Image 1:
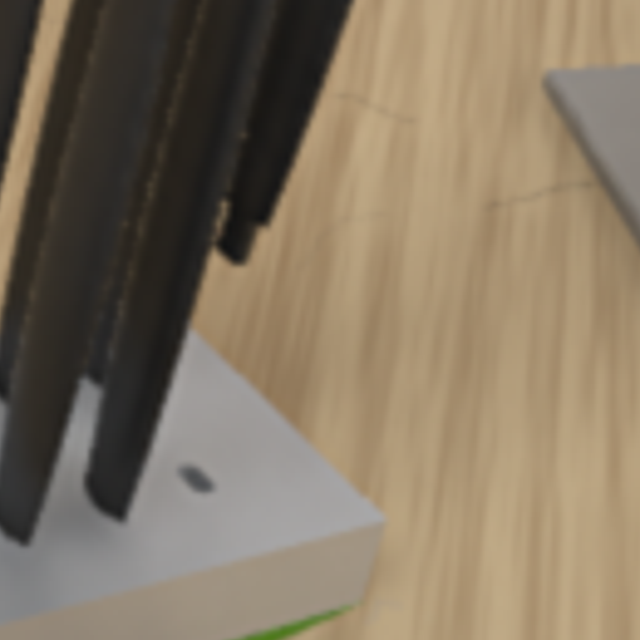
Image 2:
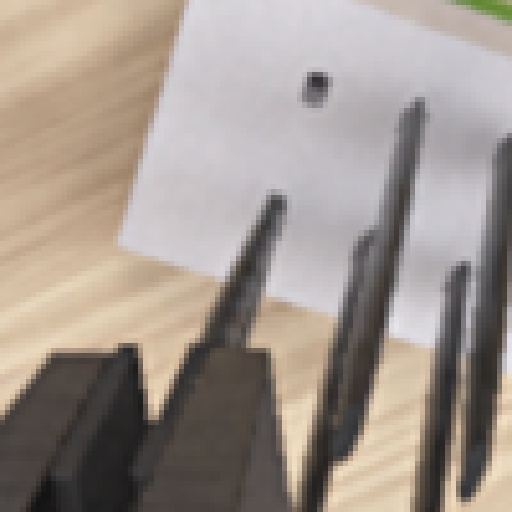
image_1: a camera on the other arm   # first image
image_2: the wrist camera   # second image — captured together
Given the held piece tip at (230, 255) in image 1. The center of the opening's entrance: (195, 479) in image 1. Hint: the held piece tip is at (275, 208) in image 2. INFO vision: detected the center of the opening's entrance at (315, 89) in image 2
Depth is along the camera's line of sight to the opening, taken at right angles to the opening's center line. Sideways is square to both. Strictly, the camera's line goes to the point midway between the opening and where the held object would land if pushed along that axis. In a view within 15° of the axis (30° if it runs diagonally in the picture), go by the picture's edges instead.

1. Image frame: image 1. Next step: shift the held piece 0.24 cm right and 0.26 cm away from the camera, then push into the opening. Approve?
Not yet. That move goes the wrong way. Swing the held piece's back end 2 degrees towards the camera, pivoting on its tip. Turn it 3 degrees clockwise, as seen from its back end. Shift the held piece 0.24 cm right and 0.26 cm towards the camera. Then slide it straight in.
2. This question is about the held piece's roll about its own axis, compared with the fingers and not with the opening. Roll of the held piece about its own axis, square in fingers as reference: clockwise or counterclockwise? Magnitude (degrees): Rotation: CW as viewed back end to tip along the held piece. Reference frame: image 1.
Unclear from this view: somewhere between 43 degrees clockwise and 6 degrees clockwise. I'd look again from closer, or from another side.
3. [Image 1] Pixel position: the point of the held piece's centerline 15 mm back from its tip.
(275, 114)
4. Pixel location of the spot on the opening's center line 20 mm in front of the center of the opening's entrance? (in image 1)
(245, 302)
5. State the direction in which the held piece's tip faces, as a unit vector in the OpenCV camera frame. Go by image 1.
[-0.22, 0.91, 0.36]
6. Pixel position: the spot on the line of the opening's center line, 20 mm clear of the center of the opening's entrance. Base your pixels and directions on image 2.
(291, 166)
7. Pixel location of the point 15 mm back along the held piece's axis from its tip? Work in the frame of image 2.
(245, 276)
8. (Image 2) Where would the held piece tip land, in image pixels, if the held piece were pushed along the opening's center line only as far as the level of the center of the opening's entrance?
(303, 118)
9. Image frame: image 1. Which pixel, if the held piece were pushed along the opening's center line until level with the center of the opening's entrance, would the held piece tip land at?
(174, 455)
